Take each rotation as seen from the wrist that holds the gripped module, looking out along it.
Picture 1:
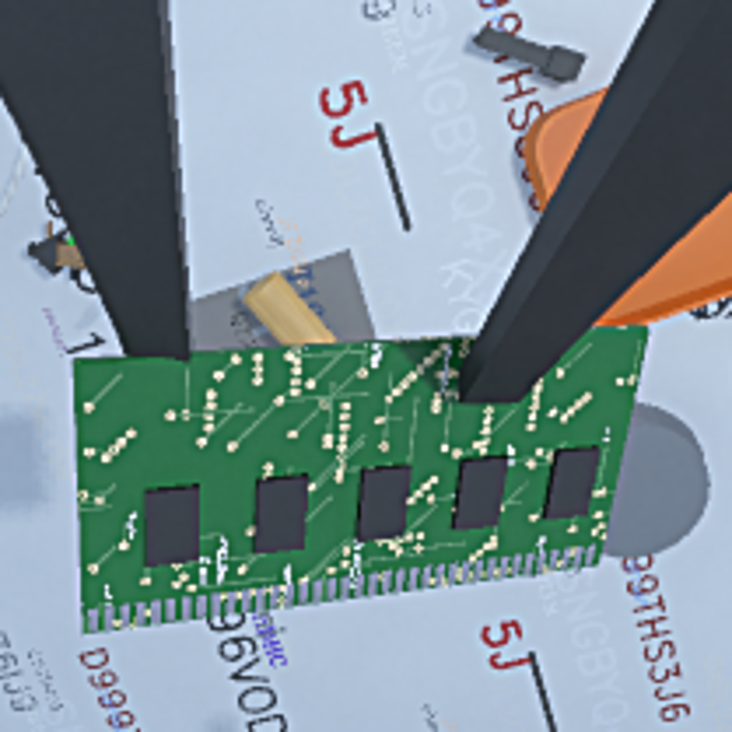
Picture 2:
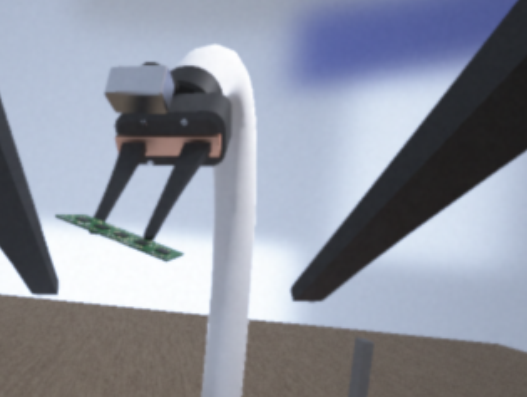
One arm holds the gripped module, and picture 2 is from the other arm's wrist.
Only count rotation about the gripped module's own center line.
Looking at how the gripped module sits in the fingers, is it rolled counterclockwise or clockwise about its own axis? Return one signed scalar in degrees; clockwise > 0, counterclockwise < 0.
-14

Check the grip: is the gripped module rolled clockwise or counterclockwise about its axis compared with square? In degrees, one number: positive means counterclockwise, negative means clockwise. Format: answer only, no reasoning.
14
